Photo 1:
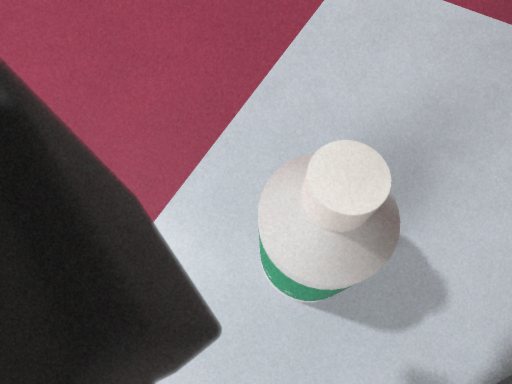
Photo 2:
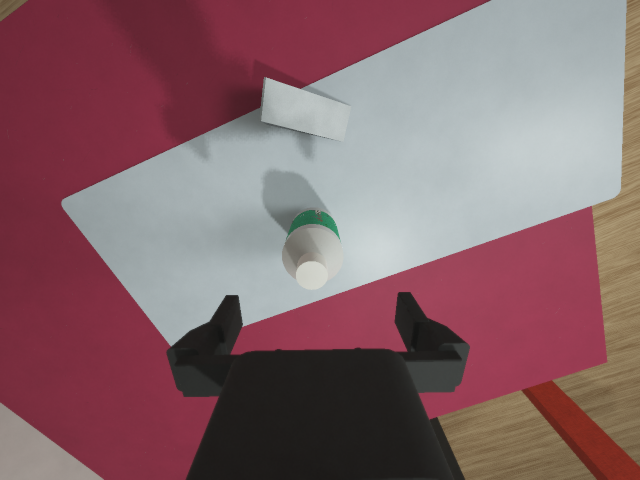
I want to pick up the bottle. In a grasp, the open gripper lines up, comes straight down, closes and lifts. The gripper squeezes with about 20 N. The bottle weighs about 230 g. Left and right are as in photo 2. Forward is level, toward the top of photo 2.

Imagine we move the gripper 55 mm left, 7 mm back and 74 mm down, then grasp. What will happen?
A finger hits the bottle on the way in.
